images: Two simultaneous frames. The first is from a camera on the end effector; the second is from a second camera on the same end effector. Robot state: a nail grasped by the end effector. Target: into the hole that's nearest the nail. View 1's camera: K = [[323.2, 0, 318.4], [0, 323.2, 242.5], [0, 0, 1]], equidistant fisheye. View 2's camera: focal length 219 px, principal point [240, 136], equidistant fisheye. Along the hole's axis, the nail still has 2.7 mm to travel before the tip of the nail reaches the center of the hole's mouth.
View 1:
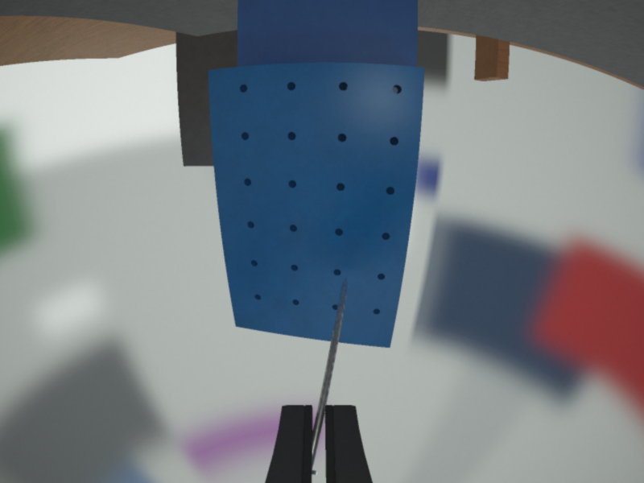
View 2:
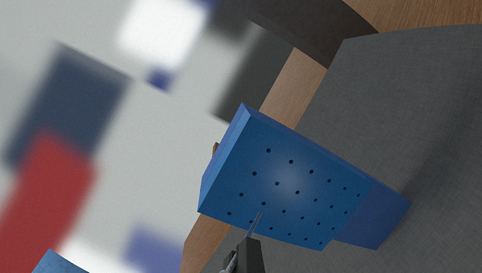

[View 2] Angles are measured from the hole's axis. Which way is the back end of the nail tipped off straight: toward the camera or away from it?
The back end is tipped toward the camera.
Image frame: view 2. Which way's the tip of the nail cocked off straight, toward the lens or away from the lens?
Away
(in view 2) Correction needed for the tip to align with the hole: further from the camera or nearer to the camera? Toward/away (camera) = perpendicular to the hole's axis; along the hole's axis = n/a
nearer
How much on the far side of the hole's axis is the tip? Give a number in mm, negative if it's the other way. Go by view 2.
2.3
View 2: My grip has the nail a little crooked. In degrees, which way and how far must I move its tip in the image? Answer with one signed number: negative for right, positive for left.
17°
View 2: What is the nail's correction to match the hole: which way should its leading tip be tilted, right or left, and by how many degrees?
Left, 17 degrees
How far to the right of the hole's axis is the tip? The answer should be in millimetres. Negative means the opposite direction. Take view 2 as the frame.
-2.3
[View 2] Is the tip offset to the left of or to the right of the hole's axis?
left
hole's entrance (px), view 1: [337, 272]
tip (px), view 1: [346, 277]
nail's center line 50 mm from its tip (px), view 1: [314, 442]
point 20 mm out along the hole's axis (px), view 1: [326, 310]
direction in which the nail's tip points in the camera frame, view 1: [0.19, -0.77, 0.61]
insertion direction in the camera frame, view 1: [0.19, -0.43, 0.88]
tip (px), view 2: [261, 210]
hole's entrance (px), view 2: [263, 203]
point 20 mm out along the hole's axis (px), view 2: [271, 226]
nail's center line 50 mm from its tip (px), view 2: [233, 263]
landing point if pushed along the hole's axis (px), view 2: [260, 207]
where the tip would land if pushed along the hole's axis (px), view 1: [347, 273]
